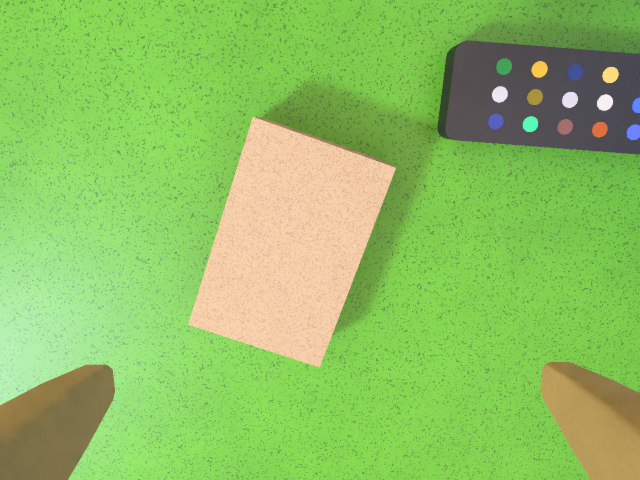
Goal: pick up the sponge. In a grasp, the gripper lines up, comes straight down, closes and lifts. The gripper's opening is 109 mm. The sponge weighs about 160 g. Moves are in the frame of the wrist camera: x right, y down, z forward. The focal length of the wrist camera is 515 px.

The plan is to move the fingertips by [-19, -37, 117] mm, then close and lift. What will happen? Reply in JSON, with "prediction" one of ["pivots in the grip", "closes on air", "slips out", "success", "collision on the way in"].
{"prediction": "success"}

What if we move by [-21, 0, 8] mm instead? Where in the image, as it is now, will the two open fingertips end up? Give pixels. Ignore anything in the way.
[48, 372] and [449, 370]

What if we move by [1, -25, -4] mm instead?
[112, 283] and [553, 281]

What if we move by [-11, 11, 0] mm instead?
[69, 424] and [496, 422]

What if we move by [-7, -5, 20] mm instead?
[118, 343] and [488, 341]

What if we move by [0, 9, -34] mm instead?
[41, 479] and [620, 478]

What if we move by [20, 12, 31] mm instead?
[217, 390] and [562, 388]

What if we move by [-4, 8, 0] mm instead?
[97, 410] and [524, 408]
